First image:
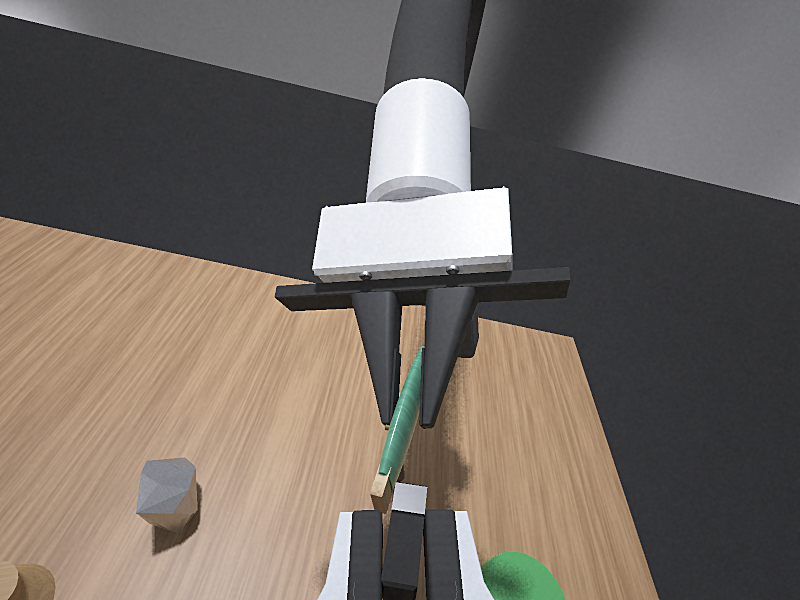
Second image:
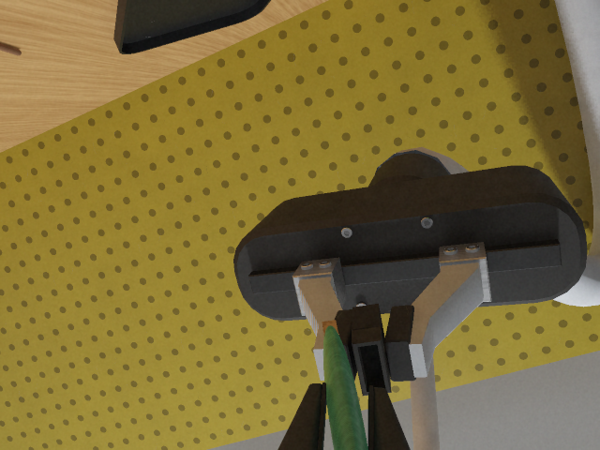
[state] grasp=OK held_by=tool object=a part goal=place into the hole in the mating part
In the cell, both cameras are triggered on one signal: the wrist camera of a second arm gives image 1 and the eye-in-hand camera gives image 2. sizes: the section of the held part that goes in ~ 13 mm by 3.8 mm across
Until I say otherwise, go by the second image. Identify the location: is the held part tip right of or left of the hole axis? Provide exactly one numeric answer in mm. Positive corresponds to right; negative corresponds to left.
-11.7

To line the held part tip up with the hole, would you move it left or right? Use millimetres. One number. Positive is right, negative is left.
11.7

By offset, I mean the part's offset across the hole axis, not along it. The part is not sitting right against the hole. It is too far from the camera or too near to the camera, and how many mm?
Too near to the camera, by 8.6 mm.

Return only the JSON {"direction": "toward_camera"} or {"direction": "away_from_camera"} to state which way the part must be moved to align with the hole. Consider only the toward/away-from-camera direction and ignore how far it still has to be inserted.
{"direction": "away_from_camera"}

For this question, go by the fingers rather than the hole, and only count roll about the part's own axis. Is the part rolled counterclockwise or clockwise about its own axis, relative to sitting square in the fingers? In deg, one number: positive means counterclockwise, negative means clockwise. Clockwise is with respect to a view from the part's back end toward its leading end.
8

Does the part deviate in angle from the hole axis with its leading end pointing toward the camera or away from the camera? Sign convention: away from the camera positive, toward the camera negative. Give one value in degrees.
2

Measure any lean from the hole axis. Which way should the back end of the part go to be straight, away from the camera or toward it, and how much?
Away from the camera, 2 degrees.

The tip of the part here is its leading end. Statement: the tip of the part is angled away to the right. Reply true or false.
false

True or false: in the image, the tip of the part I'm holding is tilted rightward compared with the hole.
False

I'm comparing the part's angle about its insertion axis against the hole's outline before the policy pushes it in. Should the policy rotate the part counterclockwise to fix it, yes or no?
Yes.

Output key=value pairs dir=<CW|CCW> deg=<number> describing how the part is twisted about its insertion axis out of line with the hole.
dir=CW deg=5
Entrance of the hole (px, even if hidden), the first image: (410, 496)
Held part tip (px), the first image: (378, 504)
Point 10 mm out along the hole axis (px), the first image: (414, 462)
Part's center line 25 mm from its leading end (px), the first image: (401, 432)
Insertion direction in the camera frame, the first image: [-0.14, 0.68, -0.72]
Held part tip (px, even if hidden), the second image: (331, 340)
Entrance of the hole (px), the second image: (371, 368)
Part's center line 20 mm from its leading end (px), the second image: (338, 379)
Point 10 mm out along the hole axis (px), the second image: (372, 389)
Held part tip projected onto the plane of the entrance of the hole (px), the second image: (331, 339)
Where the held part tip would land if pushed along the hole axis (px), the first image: (377, 506)

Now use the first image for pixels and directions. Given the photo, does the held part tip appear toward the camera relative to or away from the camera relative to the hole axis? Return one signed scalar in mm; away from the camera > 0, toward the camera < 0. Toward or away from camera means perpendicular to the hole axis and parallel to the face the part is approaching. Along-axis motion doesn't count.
11.4

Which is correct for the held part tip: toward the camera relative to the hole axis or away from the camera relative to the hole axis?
Away
